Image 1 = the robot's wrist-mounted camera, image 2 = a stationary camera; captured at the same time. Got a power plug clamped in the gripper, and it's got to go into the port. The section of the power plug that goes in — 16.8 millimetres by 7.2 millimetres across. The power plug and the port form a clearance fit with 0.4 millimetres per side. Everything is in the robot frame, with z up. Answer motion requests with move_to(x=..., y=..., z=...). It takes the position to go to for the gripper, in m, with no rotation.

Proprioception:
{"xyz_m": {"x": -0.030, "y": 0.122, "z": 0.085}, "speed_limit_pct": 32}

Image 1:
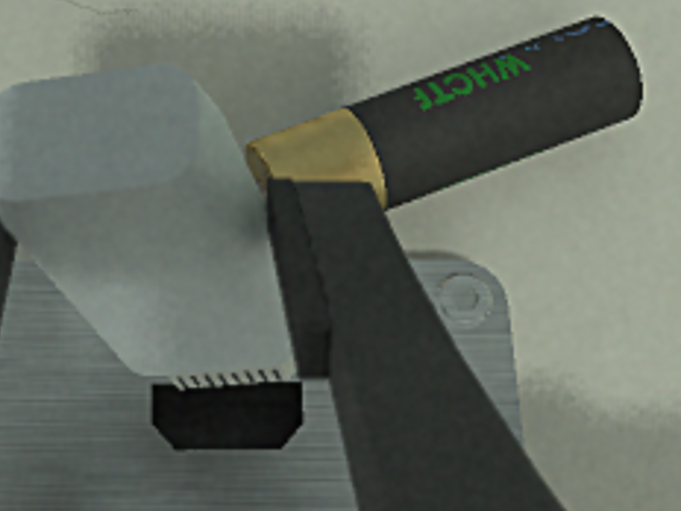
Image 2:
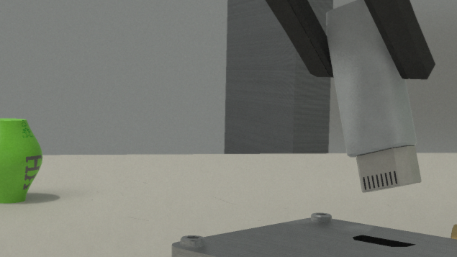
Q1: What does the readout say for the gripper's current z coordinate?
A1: 0.085 m
